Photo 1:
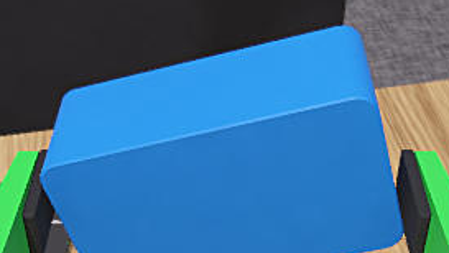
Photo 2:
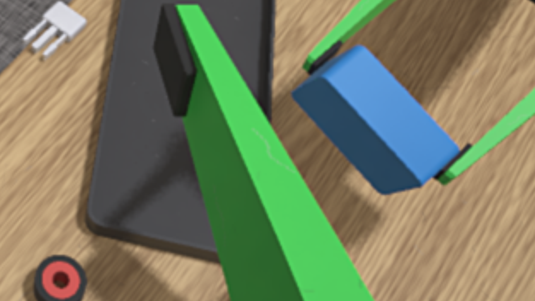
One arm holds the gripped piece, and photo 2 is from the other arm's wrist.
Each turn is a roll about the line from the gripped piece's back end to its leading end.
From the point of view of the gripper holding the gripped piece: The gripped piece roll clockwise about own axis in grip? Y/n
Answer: No
